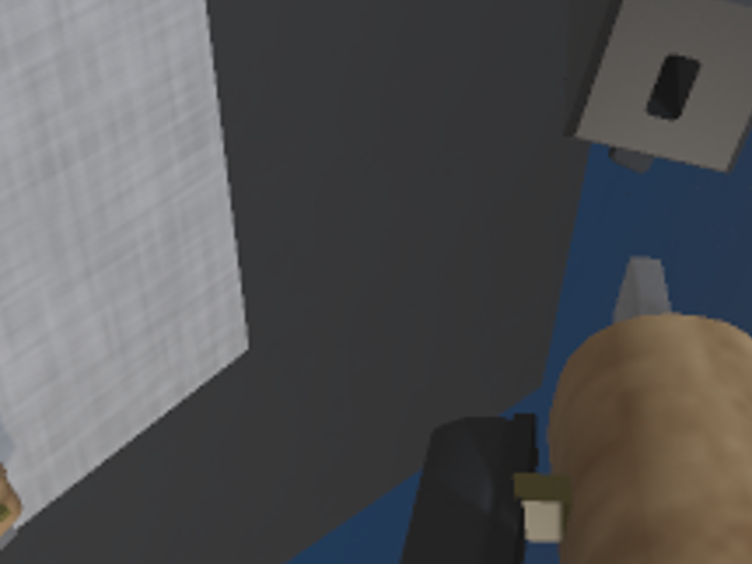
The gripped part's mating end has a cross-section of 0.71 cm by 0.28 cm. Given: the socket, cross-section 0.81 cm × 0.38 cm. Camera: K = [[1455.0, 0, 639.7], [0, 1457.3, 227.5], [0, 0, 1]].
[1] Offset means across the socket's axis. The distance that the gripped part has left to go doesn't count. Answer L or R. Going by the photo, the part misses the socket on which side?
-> L
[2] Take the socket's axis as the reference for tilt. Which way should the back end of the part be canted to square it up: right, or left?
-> It should be canted left.
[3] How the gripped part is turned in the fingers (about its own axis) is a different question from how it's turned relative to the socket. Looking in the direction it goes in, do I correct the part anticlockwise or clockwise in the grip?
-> anticlockwise
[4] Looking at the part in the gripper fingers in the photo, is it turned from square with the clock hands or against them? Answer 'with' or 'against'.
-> with
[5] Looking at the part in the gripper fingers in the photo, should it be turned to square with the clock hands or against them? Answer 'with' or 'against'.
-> against
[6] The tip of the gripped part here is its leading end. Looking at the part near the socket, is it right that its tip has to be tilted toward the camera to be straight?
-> Yes
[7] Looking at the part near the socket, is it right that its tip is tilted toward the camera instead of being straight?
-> No
